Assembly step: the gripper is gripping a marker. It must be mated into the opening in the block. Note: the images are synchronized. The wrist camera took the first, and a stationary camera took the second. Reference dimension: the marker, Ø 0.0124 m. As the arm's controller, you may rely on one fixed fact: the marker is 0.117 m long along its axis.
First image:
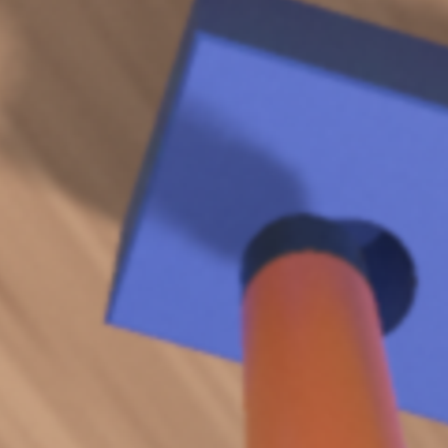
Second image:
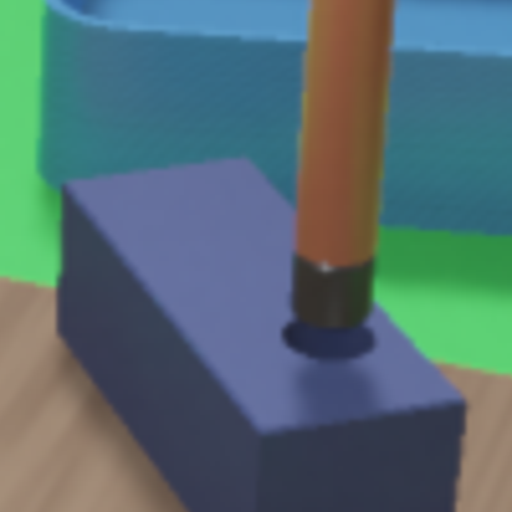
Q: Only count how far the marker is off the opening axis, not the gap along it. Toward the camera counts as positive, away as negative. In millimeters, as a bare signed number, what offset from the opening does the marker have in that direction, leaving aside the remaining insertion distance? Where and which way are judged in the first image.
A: 5
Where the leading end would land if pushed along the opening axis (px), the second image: x=326, y=359
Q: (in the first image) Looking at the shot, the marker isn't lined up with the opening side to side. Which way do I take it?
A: Right
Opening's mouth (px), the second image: x=328, y=337
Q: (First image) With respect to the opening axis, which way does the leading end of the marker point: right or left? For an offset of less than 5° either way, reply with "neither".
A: neither
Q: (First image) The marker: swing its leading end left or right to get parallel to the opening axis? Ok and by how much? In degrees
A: 0.8° right
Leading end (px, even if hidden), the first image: x=302, y=268
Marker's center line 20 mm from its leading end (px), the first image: x=312, y=352
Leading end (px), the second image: x=330, y=314
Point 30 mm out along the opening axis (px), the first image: x=367, y=416
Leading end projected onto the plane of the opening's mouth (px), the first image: x=299, y=239
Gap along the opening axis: 8 mm
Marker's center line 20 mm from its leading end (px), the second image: x=338, y=196
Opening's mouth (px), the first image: x=347, y=283
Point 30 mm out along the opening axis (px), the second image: x=344, y=162
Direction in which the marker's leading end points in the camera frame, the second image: [0.03, 0.87, 0.50]
